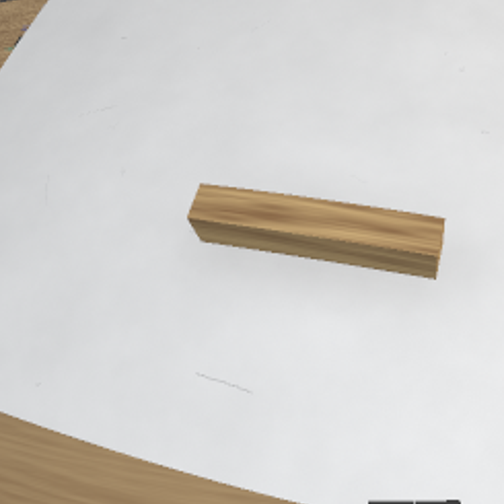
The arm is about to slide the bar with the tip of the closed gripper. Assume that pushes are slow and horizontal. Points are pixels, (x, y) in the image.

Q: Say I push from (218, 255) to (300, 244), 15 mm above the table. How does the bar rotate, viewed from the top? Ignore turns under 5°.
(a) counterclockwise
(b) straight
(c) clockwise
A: b
